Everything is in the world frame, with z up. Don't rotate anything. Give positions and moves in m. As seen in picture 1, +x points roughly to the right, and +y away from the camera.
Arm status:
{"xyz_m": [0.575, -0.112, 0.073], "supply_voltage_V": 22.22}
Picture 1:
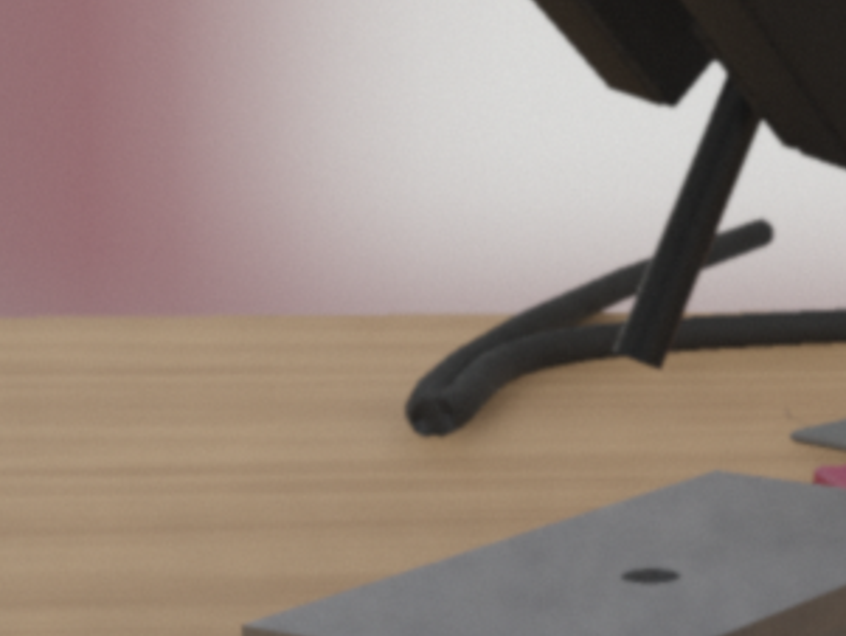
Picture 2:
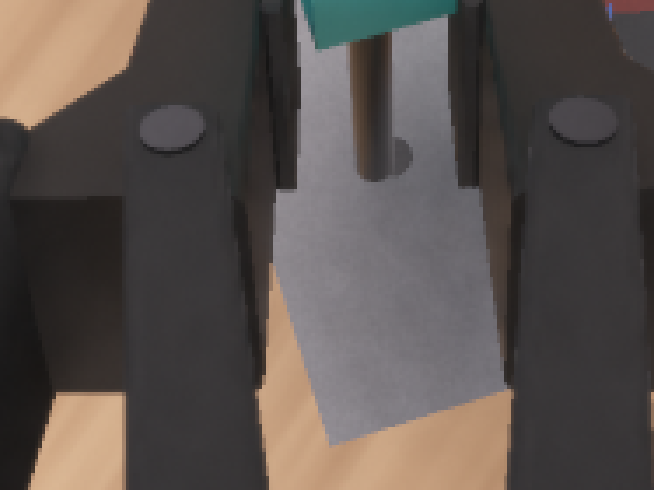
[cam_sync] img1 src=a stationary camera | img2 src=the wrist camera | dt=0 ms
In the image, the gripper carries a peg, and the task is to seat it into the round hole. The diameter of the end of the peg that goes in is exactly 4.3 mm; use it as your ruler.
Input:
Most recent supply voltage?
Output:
22.22 V
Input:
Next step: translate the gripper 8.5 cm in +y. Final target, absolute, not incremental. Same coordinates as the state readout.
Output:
[0.575, -0.027, 0.073]
